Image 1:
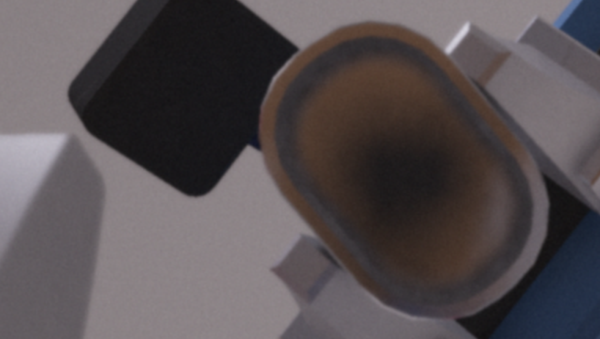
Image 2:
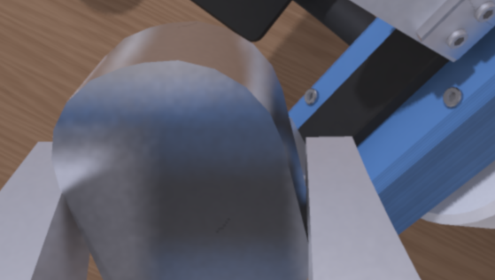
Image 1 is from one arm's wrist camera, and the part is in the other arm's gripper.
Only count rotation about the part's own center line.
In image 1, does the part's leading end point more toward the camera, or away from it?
Toward

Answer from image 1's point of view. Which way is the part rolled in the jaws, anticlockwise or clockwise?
Clockwise

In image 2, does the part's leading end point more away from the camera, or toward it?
Away
